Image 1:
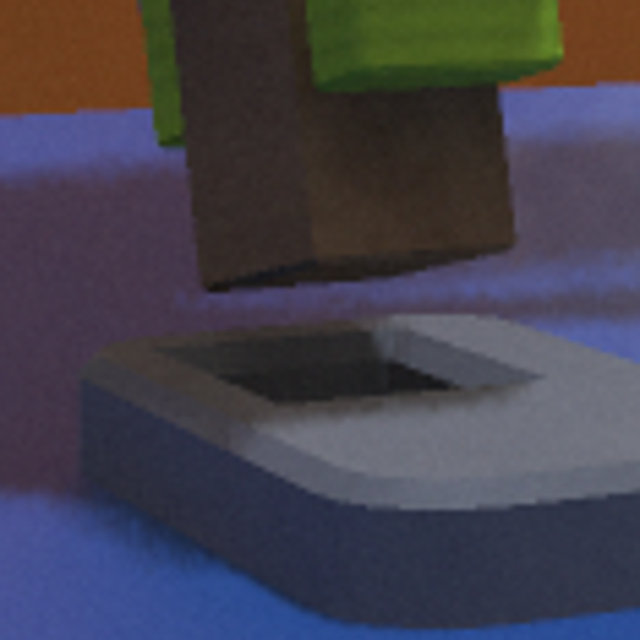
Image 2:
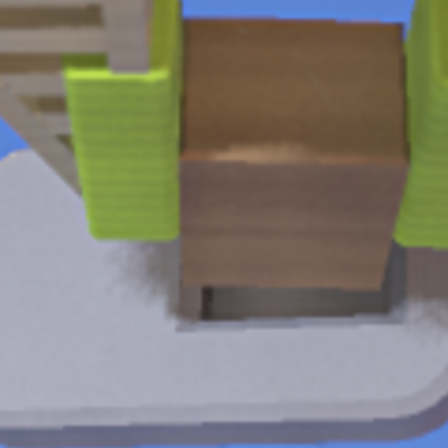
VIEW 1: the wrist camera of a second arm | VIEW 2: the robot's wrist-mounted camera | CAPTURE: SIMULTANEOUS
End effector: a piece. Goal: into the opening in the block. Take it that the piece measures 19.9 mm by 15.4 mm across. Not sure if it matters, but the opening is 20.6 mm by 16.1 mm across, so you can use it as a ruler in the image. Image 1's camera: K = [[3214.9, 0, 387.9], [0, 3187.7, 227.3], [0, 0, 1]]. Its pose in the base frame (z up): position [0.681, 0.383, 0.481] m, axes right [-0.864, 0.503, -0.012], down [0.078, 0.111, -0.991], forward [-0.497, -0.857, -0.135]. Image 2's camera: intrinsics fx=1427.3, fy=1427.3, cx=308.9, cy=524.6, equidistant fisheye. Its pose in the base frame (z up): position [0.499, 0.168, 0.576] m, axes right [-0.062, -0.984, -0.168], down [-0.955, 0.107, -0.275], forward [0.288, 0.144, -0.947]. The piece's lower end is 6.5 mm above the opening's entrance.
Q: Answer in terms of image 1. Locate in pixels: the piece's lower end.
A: (355, 272)

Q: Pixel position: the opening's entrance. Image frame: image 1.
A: (344, 363)

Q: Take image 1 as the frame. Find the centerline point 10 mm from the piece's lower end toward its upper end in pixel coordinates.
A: (340, 133)

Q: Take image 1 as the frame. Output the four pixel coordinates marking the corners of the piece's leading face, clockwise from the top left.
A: (210, 293), (319, 266), (506, 251), (387, 278)

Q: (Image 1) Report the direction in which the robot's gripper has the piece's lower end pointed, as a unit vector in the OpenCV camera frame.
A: [0.11, 0.99, -0.07]

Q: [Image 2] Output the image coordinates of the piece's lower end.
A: (281, 222)

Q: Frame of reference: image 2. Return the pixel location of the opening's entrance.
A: (293, 243)

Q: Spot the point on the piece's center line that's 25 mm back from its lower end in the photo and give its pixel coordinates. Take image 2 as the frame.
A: (294, 90)

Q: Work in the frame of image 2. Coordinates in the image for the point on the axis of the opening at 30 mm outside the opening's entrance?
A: (233, 92)

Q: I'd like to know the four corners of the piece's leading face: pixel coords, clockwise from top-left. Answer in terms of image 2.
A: (192, 161), (370, 166), (373, 286), (188, 282)

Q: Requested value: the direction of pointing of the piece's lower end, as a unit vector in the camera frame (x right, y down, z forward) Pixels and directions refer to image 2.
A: [-0.06, 0.27, 0.96]

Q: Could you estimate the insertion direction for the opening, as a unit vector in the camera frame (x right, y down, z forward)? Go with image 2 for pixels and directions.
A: [0.17, 0.27, 0.95]

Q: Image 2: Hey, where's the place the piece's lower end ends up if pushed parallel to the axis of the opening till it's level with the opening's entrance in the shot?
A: (292, 250)

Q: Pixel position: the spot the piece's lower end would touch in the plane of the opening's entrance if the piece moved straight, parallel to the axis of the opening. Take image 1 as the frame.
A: (356, 362)

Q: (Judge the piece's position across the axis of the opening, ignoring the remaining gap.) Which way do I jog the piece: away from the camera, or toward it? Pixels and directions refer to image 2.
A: away

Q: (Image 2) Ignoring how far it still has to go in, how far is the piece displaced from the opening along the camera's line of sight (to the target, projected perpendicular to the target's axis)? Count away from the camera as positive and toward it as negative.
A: -0.8 mm

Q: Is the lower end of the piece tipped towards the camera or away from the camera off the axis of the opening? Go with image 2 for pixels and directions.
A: away

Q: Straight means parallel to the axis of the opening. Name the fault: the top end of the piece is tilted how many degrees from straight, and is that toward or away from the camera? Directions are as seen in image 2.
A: 4.7 degrees toward the camera

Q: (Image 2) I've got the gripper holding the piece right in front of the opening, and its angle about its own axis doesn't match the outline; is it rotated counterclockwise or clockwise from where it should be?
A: It's rotated 2.5° counterclockwise from where it should be.

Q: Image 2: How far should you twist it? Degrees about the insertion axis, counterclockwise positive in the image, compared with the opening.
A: -2.5

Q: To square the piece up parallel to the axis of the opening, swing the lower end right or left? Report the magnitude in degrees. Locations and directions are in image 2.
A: right, 12.3°

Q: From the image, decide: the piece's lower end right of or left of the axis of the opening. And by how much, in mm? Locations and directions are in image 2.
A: left, 0.3 mm
